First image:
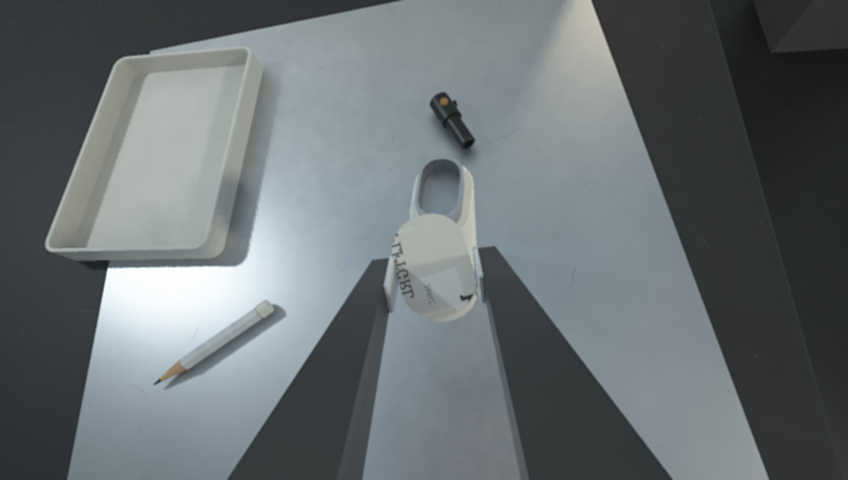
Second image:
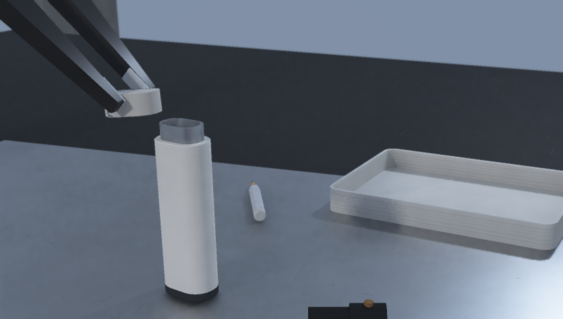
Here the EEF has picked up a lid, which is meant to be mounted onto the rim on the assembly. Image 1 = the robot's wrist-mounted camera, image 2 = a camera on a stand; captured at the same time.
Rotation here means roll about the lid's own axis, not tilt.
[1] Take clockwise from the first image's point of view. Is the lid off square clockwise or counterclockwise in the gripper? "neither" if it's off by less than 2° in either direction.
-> counterclockwise
